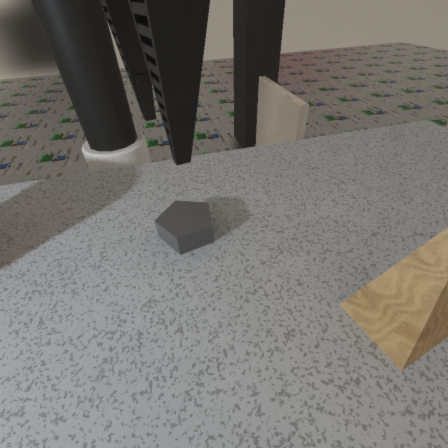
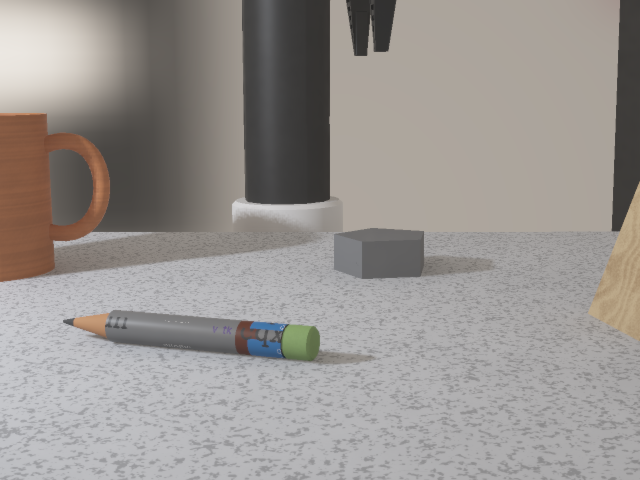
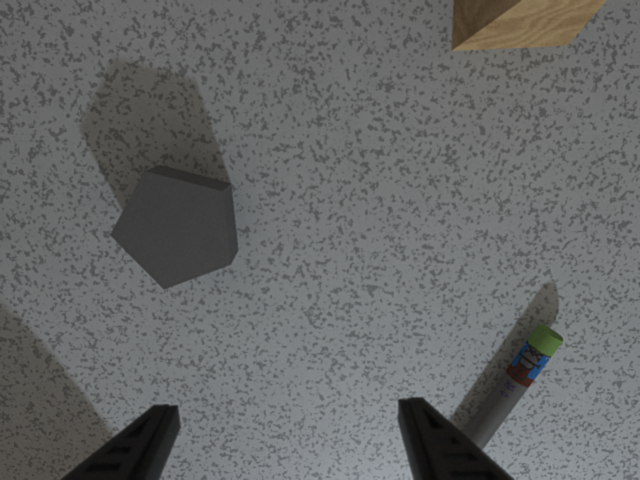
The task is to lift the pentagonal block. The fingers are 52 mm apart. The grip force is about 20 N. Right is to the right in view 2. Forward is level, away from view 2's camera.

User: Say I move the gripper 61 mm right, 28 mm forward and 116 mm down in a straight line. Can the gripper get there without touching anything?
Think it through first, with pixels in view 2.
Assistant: Path of the gripper's tip: (370, 53) to (475, 262)
Height above the table: 126 mm to 10 mm
Nothing is in the way.
Answer: Yes
